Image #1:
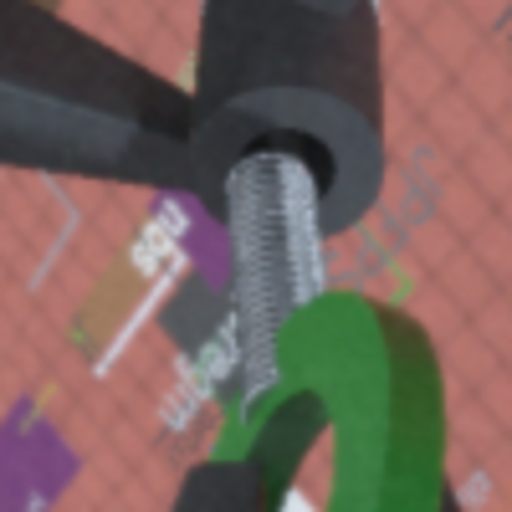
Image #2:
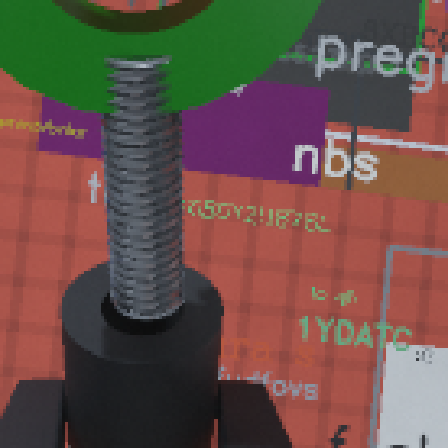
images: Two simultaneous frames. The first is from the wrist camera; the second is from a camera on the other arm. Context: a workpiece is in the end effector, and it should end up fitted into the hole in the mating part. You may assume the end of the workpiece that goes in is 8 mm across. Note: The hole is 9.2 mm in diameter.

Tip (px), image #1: (269, 185)
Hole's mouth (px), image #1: (286, 169)
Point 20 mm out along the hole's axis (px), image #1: (283, 318)
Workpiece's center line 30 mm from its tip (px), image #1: (291, 421)
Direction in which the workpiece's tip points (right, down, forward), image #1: [-0.07, -0.76, 0.64]
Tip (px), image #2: (147, 299)
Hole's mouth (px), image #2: (141, 307)
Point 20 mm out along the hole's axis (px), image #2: (143, 153)
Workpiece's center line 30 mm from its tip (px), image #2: (137, 32)
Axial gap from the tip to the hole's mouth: 2.4 mm
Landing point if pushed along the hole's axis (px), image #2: (147, 316)
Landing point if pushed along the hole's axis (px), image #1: (270, 169)
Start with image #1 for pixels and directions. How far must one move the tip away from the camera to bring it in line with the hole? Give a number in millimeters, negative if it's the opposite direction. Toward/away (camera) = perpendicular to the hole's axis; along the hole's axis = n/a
0.0
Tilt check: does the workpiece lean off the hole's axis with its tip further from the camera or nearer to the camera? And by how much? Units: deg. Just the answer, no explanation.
0°
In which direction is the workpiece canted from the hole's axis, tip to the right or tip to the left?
Left
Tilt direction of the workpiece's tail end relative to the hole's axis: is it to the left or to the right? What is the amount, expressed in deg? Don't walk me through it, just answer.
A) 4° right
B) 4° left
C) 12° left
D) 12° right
A
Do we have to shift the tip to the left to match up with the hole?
No
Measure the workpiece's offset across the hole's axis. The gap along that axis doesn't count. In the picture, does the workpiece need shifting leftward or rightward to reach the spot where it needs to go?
It needs shifting rightward.
